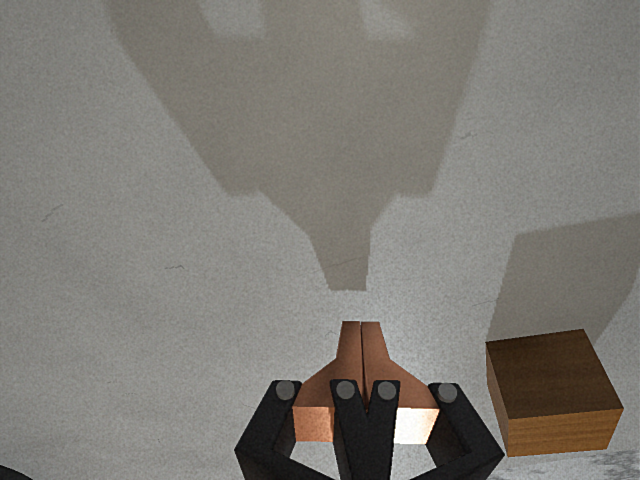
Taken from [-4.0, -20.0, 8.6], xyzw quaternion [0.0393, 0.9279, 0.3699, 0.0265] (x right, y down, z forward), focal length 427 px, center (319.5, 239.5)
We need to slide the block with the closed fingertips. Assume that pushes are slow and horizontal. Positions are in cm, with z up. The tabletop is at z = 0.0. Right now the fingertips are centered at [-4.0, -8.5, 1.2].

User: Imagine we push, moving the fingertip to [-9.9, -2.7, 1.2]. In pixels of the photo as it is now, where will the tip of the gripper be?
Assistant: [513, 419]

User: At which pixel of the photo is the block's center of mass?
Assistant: [544, 394]

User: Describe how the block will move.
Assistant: It slides, and turns counterclockwise by about 25° (seen from above).
